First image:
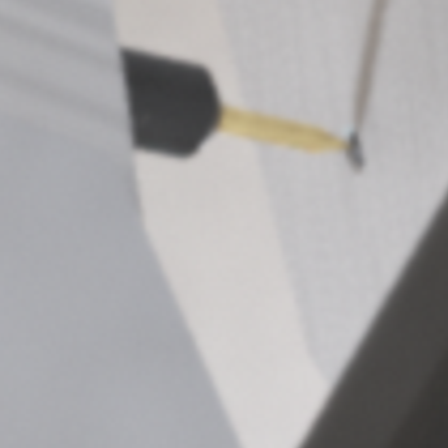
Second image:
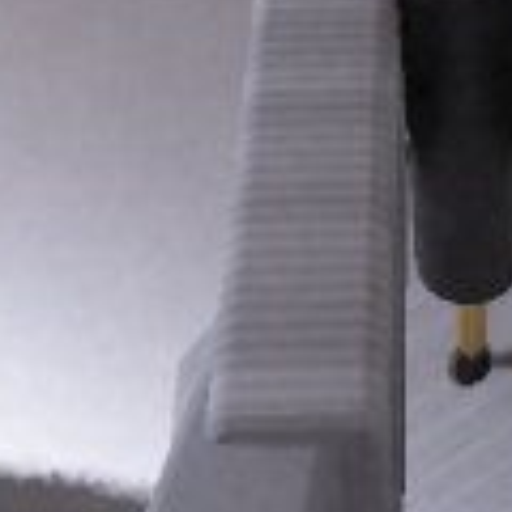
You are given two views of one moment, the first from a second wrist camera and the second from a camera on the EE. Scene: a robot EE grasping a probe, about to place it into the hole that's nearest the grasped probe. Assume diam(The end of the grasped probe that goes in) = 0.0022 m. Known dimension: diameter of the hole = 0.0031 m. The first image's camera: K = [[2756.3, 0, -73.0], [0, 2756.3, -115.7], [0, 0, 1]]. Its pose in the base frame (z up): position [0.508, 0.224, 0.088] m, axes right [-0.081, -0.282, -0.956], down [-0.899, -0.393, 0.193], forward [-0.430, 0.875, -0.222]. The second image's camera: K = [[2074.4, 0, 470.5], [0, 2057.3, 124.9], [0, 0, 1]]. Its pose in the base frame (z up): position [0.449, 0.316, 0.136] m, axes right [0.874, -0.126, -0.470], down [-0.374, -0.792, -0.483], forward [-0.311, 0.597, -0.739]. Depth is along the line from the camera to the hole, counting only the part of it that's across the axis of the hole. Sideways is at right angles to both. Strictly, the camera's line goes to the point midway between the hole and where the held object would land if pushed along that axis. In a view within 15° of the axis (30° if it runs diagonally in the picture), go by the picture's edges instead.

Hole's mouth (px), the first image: (353, 150)
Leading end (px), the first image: (350, 147)
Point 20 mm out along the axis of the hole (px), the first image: (111, 206)
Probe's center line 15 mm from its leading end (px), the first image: (189, 111)
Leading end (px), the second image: (471, 360)
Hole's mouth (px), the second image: (470, 363)
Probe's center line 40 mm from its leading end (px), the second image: (463, 45)
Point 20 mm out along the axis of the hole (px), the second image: (331, 247)
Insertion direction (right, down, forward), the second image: [0.47, 0.48, 0.74]
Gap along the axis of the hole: 0 mm
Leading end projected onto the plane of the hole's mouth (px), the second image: (473, 361)
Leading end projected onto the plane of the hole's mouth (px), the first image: (352, 146)

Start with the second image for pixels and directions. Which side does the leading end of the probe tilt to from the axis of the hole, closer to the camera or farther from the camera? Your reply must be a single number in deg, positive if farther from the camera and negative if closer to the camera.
19

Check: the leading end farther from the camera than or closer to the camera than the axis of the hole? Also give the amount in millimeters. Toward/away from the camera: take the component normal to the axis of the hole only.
0 mm

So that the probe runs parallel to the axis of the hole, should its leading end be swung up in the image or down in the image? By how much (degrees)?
Up, 20°

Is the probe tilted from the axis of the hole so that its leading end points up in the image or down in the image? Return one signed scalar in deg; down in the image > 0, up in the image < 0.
20

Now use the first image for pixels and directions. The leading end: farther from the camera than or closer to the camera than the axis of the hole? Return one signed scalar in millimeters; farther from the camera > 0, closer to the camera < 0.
0

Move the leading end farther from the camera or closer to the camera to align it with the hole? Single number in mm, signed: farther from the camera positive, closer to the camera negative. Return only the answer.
0
